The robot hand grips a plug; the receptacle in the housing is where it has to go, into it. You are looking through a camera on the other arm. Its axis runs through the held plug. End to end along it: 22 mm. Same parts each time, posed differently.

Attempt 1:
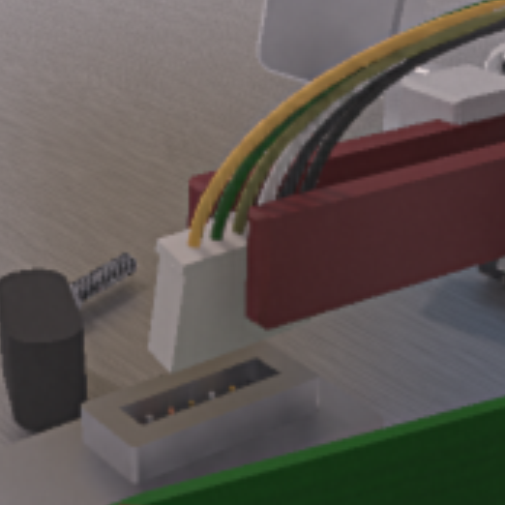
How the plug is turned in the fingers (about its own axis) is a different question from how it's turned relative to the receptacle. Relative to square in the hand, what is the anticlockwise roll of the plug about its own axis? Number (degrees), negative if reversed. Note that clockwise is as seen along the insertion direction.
0
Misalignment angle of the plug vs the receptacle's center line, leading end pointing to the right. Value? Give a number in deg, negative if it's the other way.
-8
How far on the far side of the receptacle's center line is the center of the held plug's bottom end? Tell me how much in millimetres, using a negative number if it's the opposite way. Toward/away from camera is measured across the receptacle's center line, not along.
0.3
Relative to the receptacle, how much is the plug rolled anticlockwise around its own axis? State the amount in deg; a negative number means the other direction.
0
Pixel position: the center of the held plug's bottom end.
(229, 337)
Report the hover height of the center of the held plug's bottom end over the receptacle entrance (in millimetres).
9.9 mm

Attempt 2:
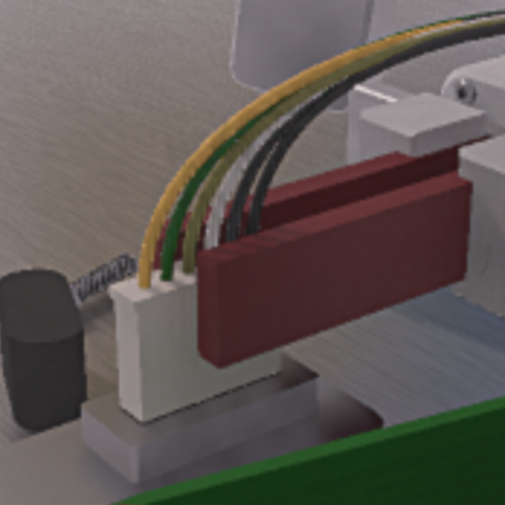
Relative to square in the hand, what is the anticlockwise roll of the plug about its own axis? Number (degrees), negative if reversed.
0
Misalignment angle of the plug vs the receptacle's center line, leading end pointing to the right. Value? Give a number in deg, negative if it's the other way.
0
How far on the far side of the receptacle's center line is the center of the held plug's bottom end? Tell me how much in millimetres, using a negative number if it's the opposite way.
0.0
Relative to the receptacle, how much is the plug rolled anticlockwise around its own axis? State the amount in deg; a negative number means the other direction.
0
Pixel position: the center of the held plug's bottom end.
(201, 389)
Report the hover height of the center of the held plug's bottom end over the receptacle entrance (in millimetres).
0.1 mm

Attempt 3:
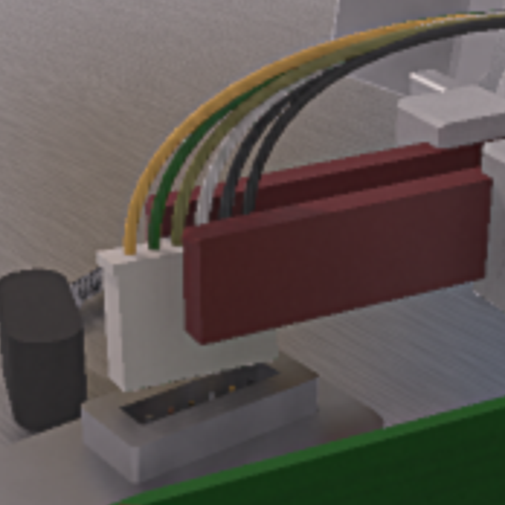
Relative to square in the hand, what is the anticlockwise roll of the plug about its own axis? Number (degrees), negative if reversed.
0
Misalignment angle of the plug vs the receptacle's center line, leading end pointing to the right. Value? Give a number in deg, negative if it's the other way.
1
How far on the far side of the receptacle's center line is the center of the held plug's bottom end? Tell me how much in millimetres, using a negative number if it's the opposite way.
1.8
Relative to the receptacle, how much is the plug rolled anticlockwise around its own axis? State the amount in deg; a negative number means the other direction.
-10
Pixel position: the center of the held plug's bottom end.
(194, 369)
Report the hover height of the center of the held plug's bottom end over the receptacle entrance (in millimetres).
3.1 mm

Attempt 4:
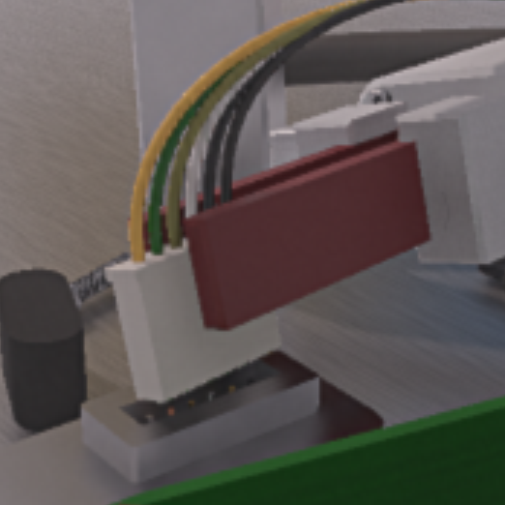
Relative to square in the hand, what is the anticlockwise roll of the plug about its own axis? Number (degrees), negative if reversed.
0
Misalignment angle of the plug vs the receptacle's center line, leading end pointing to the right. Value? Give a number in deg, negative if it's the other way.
10
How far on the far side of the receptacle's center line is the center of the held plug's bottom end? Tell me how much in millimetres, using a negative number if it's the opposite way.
1.4
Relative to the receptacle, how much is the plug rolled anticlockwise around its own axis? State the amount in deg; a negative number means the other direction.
10
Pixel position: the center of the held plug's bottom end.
(211, 372)
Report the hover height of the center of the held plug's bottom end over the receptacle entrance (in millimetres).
2.5 mm
